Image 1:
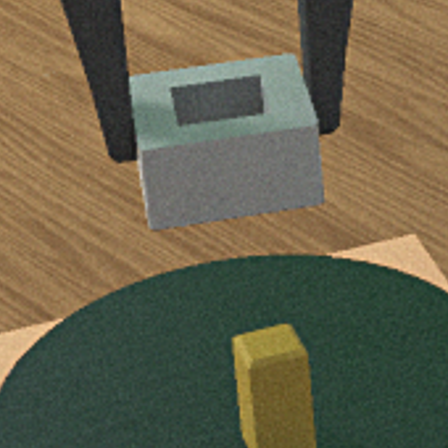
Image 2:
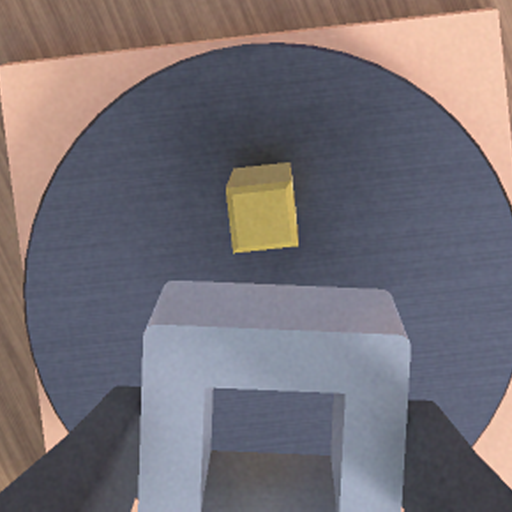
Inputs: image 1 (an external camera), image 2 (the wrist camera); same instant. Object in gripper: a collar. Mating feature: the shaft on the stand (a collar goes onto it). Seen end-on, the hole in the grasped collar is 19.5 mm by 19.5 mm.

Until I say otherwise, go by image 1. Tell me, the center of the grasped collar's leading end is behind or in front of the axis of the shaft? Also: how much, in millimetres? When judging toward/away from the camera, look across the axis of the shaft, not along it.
22 mm behind

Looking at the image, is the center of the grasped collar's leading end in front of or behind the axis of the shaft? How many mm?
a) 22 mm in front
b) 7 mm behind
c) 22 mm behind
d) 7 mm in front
c

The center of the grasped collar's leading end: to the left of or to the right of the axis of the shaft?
left

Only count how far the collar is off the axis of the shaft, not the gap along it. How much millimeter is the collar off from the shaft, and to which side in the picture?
5 mm to the left

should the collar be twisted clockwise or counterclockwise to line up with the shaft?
counterclockwise

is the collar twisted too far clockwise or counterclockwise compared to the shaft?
clockwise
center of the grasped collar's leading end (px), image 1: [228, 178]
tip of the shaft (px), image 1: [269, 341]
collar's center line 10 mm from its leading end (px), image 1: [224, 137]
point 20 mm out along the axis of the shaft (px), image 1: [261, 261]
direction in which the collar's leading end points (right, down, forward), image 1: [0.03, 0.92, 0.39]
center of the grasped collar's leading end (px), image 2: [273, 395]
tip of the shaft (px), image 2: [261, 218]
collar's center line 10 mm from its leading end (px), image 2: [272, 426]
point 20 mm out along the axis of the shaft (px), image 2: [258, 243]
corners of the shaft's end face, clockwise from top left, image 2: [232, 194], [285, 188], [291, 241], [238, 247]
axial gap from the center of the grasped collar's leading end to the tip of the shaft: 28 mm
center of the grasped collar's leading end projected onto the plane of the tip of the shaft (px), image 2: [275, 334]
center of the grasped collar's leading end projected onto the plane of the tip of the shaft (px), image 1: [239, 288]

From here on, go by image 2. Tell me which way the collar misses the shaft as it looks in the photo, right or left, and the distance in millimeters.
Right, 4 millimeters

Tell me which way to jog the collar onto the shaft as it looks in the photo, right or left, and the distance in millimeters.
Left, 4 millimeters
